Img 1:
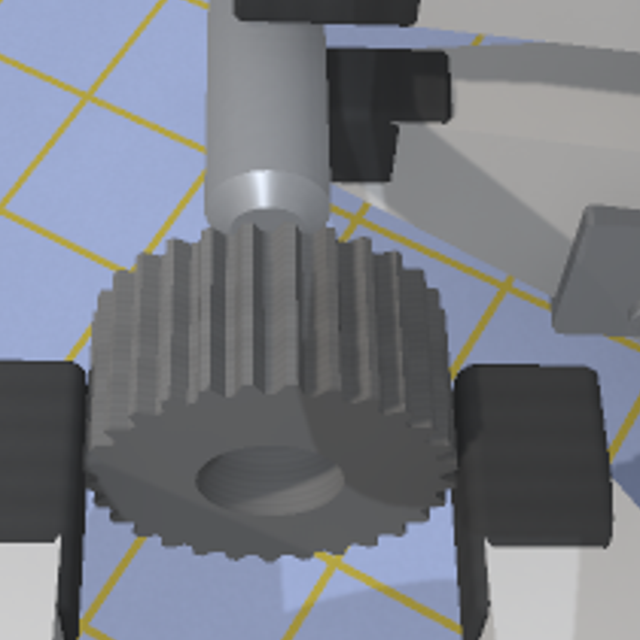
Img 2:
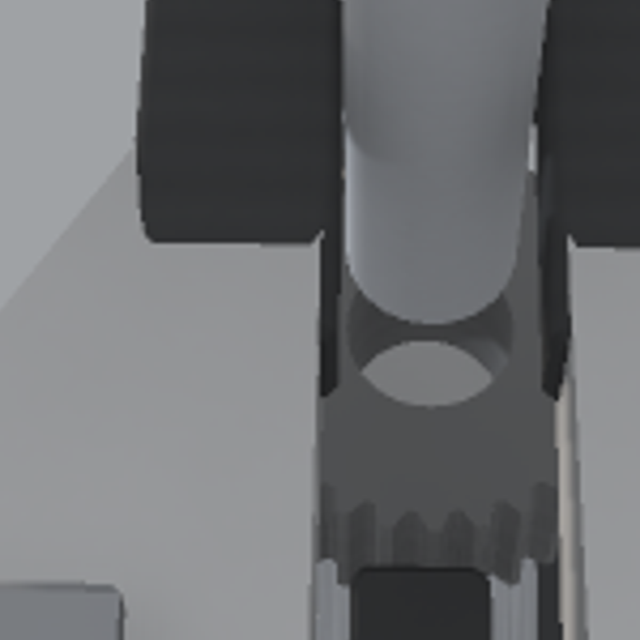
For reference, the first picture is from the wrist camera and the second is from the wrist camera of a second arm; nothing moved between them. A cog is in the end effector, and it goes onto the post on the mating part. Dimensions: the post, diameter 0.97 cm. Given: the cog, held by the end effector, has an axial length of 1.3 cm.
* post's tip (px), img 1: [267, 231]
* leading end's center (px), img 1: [268, 328]
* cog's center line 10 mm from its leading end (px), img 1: [269, 448]
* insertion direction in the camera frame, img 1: [0.01, -0.85, 0.52]
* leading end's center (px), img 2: [430, 328]
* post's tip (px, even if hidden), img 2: [430, 262]
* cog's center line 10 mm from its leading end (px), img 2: [426, 395]
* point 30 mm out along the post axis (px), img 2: [418, 462]
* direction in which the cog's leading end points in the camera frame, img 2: [0.01, -0.56, -0.83]
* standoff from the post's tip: 9 mm
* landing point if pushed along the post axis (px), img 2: [434, 262]
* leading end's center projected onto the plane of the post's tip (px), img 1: [267, 232]
